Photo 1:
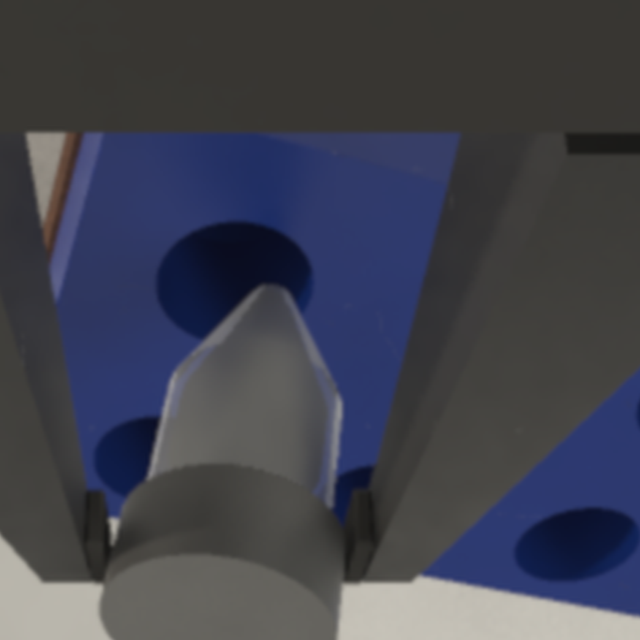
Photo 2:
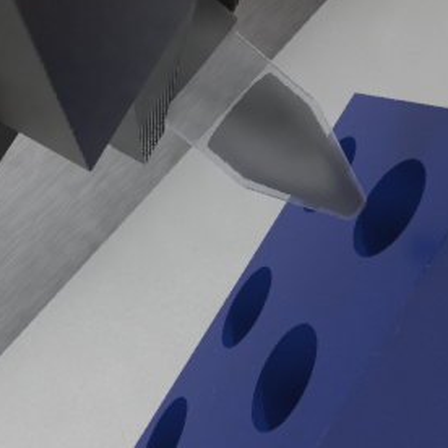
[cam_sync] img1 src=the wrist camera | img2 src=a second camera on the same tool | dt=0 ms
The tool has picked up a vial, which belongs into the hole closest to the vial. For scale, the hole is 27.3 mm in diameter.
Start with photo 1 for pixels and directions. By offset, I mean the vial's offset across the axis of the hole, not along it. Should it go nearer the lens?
No
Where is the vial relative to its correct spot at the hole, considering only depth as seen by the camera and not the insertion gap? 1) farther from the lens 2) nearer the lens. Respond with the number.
2
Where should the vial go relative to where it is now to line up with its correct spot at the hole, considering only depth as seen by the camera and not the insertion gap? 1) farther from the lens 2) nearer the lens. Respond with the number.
1
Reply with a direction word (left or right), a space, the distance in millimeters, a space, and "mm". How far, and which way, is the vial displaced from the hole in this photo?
right 6 mm
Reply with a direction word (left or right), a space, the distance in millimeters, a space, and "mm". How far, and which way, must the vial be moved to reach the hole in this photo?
left 6 mm
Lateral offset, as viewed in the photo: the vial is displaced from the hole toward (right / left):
Right
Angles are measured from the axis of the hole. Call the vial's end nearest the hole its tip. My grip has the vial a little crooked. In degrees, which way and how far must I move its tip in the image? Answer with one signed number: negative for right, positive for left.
8°
